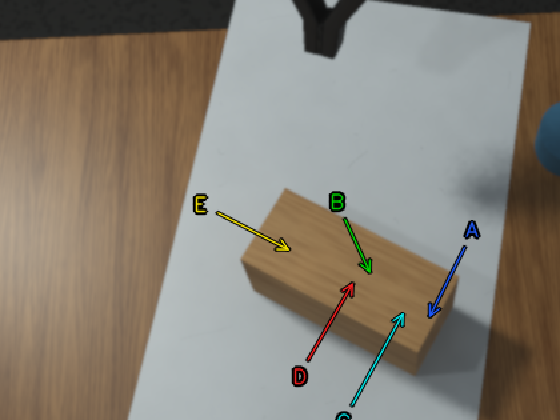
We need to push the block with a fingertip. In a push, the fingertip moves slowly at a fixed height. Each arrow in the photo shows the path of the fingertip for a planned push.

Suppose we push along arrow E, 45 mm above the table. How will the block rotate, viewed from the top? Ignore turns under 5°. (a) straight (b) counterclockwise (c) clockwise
a
